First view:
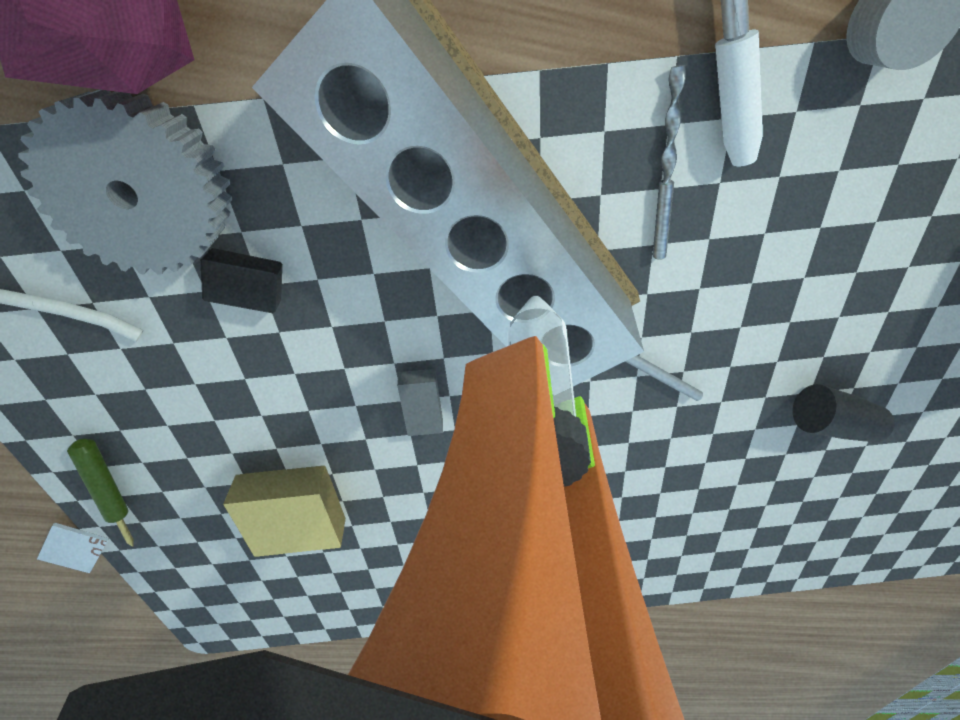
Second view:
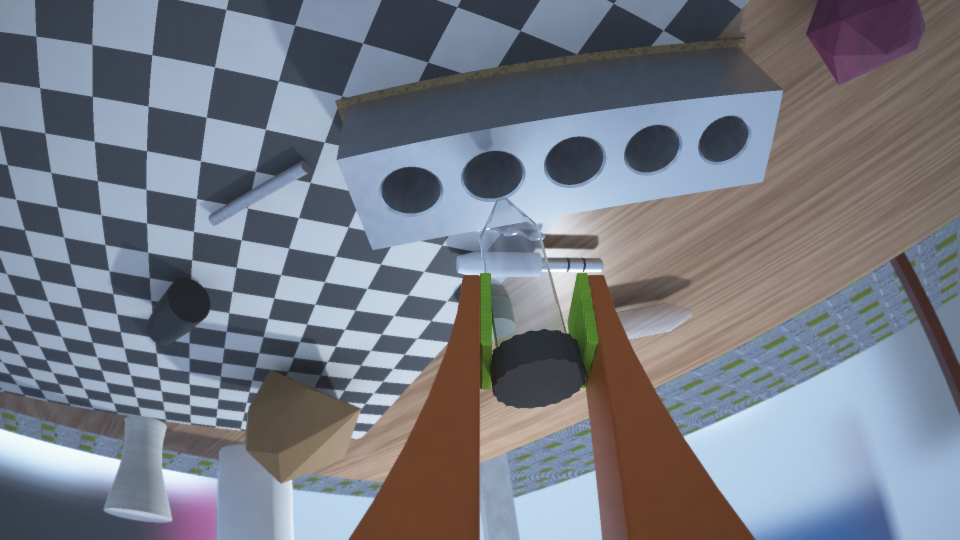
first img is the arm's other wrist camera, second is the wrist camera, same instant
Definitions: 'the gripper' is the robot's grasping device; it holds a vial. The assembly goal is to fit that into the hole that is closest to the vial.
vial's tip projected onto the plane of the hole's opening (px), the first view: (535, 289)
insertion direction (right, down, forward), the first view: [0.05, -0.66, 0.75]
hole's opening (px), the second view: (493, 177)
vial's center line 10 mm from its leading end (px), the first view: (536, 322)

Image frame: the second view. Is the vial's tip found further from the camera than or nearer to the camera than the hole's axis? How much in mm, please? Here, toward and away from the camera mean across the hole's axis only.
further, 4.5 mm

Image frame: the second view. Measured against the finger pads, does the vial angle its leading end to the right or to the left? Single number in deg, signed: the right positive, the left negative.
-6
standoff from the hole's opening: 6.1 mm
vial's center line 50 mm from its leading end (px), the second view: (534, 357)
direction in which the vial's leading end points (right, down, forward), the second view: [-0.11, -0.73, 0.68]
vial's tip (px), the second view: (502, 202)
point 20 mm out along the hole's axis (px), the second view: (503, 226)
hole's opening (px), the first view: (525, 299)
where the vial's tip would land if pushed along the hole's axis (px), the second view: (499, 188)
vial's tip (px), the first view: (535, 301)

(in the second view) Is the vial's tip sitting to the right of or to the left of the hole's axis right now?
right

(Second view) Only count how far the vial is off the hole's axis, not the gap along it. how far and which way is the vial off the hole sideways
1.0 mm right

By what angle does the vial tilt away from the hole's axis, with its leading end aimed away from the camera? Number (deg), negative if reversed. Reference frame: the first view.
0
